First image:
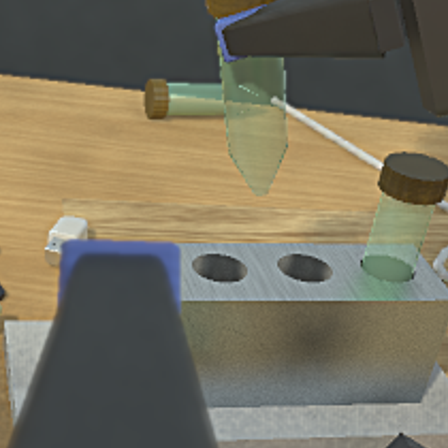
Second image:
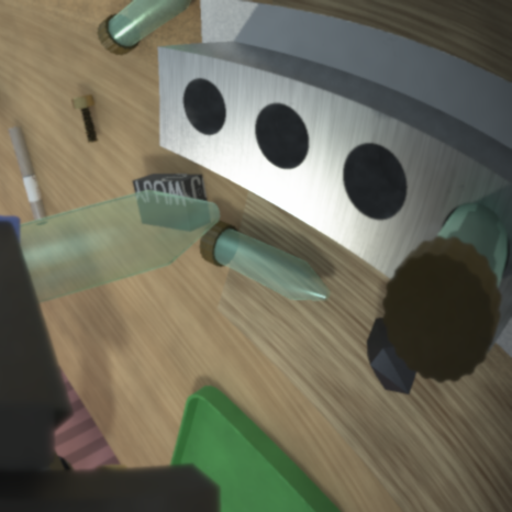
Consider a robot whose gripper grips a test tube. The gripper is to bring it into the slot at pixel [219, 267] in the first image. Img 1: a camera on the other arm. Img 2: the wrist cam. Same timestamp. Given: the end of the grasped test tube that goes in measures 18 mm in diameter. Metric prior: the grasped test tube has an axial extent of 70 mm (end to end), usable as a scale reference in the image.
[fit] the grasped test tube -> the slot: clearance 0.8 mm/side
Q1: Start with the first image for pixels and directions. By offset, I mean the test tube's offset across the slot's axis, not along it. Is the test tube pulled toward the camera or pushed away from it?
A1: pulled
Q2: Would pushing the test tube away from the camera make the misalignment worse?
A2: No
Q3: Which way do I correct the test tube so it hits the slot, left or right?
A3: left
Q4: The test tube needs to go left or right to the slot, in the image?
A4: Left
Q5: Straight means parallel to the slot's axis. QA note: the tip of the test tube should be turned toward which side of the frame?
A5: Left
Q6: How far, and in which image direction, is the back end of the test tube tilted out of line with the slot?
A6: 13° to the left
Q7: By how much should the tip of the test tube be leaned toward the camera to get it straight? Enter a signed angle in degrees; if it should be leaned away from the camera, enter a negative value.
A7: 10°
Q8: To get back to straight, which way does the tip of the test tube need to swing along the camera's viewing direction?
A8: Toward the camera
